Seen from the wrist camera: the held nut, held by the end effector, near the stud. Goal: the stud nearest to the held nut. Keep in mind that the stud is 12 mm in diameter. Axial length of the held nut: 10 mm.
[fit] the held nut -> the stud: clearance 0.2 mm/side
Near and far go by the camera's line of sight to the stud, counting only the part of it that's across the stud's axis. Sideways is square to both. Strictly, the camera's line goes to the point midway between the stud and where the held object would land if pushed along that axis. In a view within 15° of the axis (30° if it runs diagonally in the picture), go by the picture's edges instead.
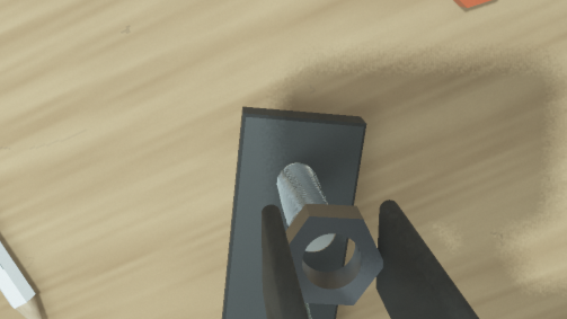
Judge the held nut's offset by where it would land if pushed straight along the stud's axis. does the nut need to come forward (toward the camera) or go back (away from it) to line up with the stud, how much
back, 2.0 mm
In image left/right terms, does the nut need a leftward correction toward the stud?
Yes
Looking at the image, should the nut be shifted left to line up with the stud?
Yes
